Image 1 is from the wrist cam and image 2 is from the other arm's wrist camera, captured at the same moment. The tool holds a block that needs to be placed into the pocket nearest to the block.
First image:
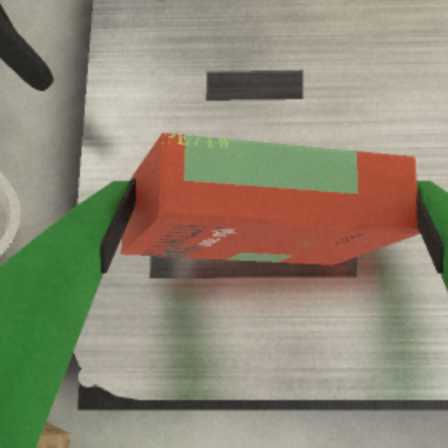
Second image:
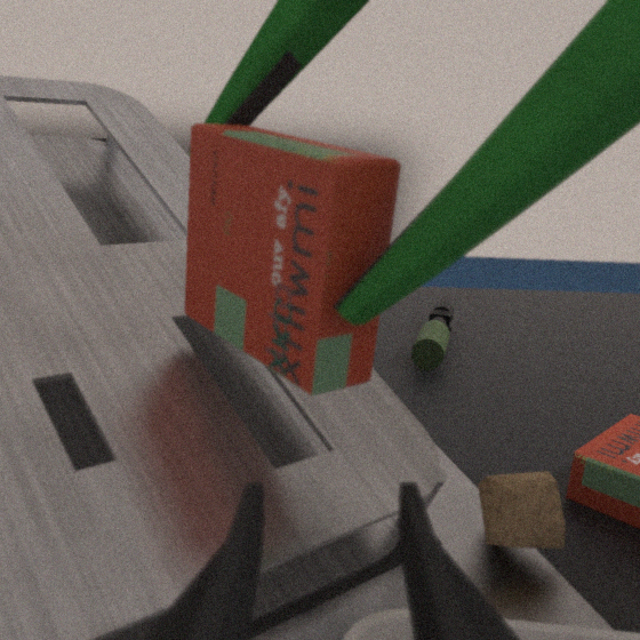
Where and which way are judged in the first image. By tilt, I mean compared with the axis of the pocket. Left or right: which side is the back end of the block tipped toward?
Right
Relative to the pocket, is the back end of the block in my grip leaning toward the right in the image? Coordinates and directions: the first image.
Yes
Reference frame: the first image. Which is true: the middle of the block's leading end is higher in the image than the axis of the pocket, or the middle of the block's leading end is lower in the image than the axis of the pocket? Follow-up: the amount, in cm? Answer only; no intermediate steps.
Higher, 0.1 cm
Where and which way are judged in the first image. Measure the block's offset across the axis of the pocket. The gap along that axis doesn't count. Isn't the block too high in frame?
Yes
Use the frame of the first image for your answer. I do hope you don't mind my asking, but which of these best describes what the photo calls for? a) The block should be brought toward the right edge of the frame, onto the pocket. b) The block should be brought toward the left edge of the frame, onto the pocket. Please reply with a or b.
a
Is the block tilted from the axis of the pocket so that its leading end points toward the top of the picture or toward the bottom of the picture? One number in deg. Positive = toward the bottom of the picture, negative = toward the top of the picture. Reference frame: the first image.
0
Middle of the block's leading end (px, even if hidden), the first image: (230, 227)
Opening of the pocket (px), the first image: (253, 244)
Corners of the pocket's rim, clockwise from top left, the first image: (152, 211), (356, 210), (358, 277), (148, 278)
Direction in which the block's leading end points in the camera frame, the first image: [-0.32, 0.30, 0.90]
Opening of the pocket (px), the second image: (248, 380)
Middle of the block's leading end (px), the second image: (269, 347)
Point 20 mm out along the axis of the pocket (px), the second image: (270, 318)
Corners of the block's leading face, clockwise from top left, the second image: (189, 316), (237, 310), (364, 383), (311, 396)
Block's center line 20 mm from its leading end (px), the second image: (276, 263)
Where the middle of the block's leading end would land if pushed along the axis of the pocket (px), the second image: (252, 393)
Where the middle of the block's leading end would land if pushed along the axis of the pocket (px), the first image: (236, 238)
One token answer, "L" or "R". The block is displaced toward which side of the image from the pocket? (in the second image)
R
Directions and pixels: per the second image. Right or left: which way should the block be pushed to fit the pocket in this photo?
It should be pushed to the left.
